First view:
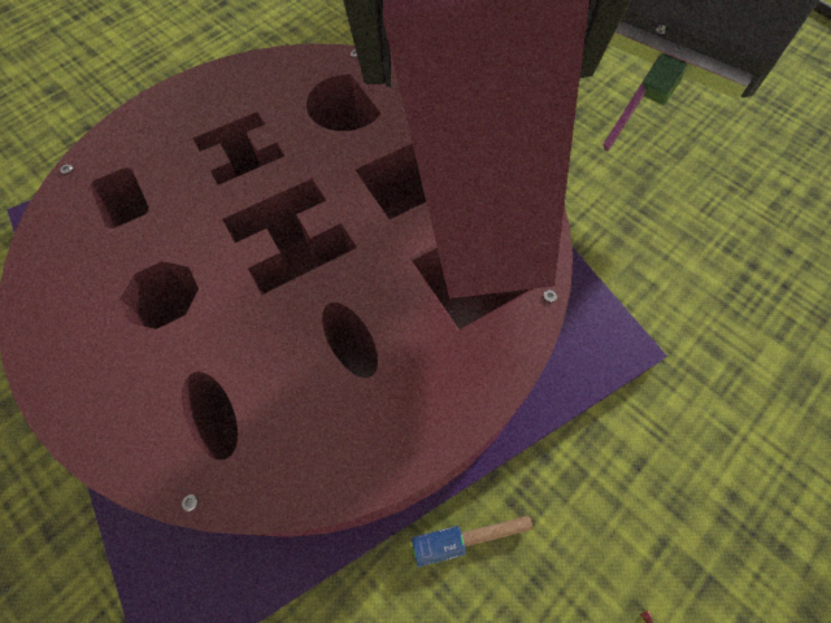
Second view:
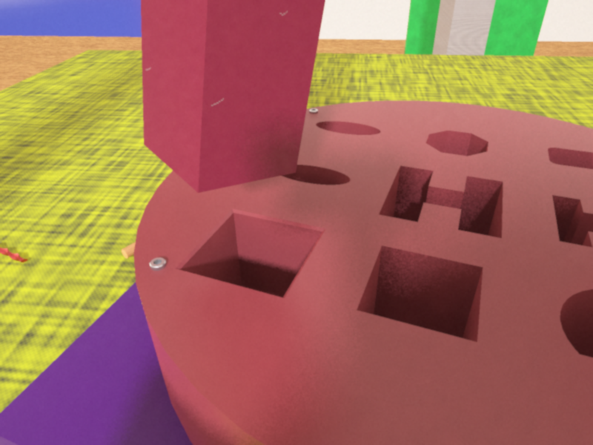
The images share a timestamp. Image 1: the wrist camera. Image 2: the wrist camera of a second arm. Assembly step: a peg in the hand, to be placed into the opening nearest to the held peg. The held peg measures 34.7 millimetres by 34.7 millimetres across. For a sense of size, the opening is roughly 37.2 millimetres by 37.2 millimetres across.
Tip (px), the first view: [495, 250]
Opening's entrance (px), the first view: [472, 272]
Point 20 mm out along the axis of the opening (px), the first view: [477, 246]
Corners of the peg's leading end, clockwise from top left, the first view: [443, 218], [538, 205], [554, 286], [449, 298]
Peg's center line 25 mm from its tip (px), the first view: [492, 202]
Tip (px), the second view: [219, 158]
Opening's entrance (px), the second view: [254, 247]
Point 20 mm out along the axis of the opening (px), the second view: [250, 198]
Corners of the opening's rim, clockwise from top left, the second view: [233, 210], [322, 229], [282, 295], [179, 267]
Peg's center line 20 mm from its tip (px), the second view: [224, 96]
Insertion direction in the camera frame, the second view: [0.01, 0.83, 0.56]
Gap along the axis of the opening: 32.0 mm
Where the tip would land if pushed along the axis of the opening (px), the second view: [229, 239]
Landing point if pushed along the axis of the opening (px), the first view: [485, 292]
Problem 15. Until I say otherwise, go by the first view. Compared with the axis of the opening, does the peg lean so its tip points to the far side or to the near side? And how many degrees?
Near side, 1.3 deg
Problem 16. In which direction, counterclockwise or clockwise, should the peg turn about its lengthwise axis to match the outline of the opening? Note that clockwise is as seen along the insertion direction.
Counterclockwise
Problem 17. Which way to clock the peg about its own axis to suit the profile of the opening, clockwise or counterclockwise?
Counterclockwise
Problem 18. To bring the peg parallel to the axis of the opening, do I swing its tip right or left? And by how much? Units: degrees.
Left, 10.2 deg
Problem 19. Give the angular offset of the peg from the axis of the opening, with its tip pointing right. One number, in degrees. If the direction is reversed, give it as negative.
10.2
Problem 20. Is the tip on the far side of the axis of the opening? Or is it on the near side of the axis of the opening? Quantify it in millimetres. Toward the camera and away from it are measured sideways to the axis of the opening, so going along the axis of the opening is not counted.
Near side, 8.0 mm
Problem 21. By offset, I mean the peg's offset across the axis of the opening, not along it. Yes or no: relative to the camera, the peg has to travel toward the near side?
No
